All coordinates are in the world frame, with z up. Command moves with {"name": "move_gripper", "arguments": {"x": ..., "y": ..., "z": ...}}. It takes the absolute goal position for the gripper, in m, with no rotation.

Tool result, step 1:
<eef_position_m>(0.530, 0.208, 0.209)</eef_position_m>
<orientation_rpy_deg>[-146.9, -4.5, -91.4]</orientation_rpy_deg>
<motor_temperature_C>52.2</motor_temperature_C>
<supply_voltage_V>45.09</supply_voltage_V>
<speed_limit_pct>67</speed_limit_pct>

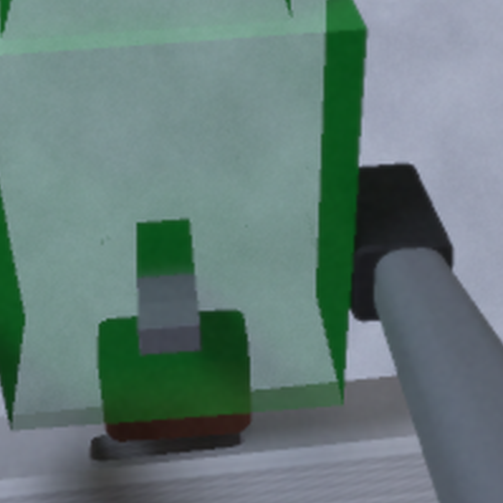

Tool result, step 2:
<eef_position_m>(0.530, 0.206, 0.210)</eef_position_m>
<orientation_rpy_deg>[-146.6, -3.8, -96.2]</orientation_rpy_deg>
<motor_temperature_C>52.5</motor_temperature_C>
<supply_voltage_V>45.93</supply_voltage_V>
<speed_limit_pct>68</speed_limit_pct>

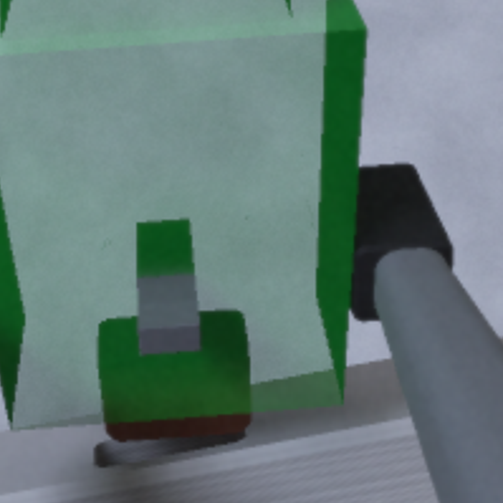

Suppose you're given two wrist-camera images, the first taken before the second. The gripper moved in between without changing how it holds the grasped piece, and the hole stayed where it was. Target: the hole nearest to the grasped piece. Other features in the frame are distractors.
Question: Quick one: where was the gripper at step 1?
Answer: (0.530, 0.208, 0.209)

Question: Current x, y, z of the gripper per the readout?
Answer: (0.530, 0.206, 0.210)
